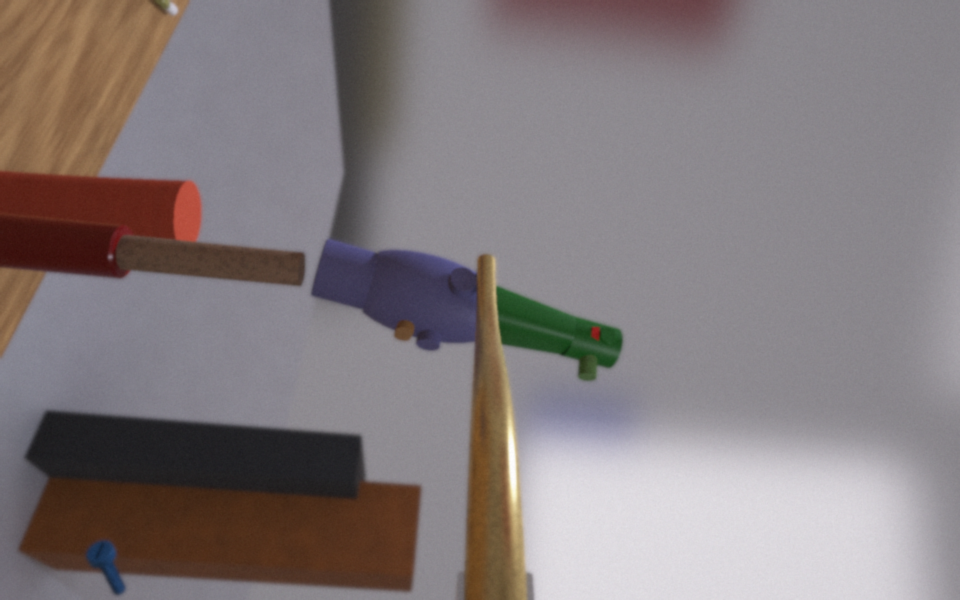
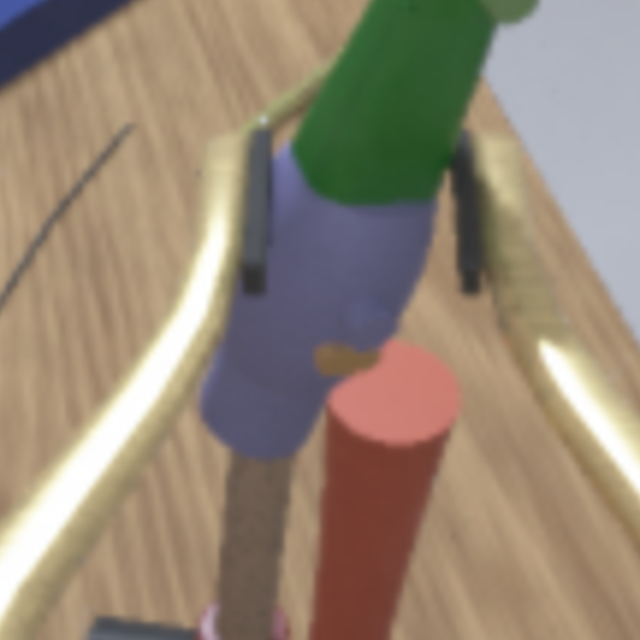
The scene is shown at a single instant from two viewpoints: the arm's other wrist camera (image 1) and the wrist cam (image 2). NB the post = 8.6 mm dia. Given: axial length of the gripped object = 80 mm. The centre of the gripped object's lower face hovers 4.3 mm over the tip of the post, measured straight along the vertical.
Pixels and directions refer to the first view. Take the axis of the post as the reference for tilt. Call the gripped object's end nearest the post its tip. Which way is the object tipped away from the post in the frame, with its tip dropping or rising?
rising
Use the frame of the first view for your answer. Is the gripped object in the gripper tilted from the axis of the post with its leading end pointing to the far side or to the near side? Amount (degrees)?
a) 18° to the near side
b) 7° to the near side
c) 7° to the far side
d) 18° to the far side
b
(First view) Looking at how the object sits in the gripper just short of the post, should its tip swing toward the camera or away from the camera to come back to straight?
Its tip should swing 7° away from the camera.
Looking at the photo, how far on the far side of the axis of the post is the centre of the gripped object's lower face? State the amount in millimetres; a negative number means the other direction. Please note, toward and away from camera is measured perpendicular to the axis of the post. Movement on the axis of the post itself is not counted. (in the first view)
-0.9
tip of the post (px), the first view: [301, 269]
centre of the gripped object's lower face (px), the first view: [318, 267]
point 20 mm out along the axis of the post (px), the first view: [382, 277]
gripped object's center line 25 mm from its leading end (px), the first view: [416, 294]
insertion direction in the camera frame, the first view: [-0.99, -0.09, -0.07]
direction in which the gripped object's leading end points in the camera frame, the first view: [-0.94, -0.26, -0.20]
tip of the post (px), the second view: [264, 434]
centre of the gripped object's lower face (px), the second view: [255, 412]
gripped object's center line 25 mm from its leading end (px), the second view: [316, 276]
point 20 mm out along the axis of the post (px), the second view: [275, 324]
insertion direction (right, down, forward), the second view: [-0.10, 0.77, 0.63]
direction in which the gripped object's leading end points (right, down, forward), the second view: [-0.31, 0.73, 0.60]
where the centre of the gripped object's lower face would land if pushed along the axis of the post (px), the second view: [253, 434]
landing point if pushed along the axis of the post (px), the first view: [301, 265]
